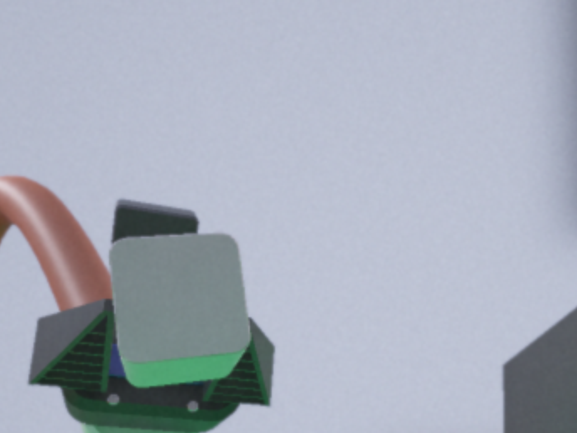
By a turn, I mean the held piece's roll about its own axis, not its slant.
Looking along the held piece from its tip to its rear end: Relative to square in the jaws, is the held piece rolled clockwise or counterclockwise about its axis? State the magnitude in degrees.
Counterclockwise, 12°

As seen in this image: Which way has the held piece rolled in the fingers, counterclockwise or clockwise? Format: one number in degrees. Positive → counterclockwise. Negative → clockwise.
+12

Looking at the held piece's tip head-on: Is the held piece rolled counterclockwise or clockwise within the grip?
Counterclockwise

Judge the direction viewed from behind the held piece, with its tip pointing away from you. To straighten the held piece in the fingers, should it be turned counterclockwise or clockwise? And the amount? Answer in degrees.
Counterclockwise, 12°
